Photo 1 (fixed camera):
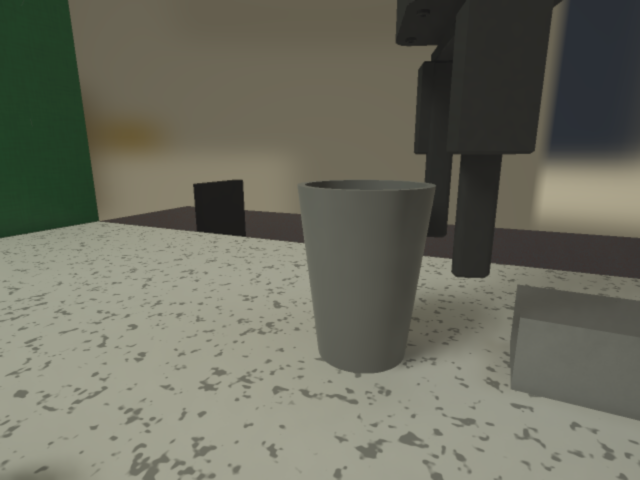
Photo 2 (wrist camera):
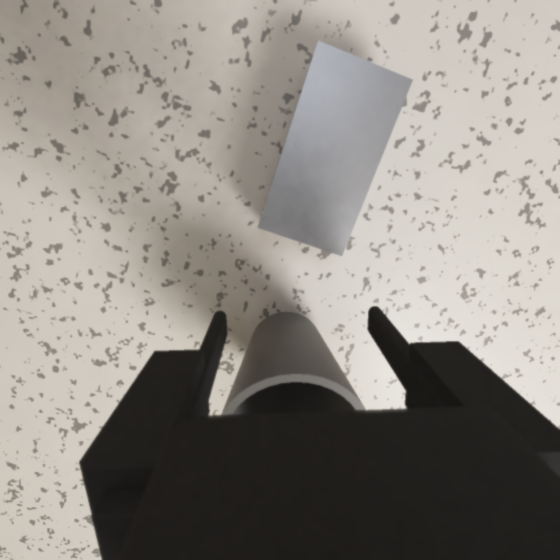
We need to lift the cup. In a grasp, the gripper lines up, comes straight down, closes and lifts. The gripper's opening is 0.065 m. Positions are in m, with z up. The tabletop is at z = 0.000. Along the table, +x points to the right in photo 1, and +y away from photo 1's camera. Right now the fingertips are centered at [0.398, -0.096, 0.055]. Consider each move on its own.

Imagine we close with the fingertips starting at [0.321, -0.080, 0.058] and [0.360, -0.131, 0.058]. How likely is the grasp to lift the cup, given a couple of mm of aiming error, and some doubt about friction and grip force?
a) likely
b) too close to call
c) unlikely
b

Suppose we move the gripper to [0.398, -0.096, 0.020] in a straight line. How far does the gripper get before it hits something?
All the way

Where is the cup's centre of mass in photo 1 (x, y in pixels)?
[362, 273]
